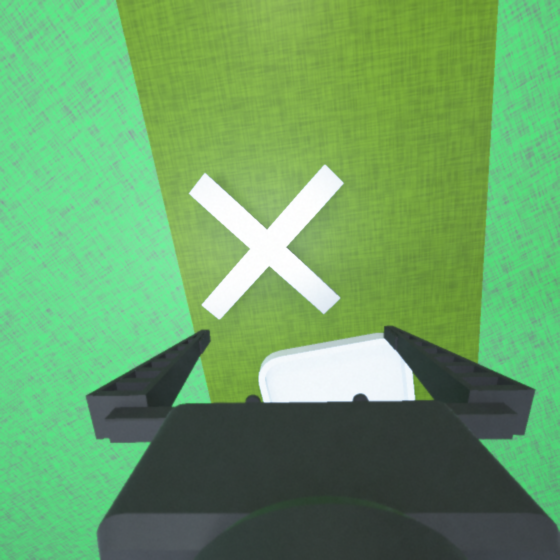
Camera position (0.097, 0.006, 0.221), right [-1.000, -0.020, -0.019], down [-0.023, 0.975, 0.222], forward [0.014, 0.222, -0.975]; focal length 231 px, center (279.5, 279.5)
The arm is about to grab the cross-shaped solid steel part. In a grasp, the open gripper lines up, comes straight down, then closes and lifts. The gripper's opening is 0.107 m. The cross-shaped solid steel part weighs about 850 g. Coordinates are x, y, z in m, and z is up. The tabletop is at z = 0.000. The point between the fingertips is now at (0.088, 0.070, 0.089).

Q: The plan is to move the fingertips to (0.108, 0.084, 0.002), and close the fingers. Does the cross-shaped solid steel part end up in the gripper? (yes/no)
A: no

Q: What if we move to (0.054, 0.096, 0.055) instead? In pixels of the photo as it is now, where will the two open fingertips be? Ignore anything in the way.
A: (269, 347) and (406, 344)

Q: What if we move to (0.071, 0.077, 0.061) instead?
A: (245, 326) and (389, 323)
